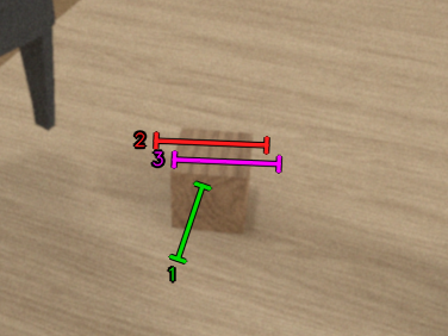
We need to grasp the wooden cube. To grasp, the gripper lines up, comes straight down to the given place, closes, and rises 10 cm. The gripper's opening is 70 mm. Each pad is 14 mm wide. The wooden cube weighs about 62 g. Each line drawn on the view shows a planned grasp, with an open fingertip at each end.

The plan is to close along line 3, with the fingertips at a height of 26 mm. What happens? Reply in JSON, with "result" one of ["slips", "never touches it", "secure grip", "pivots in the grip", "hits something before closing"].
{"result": "secure grip"}
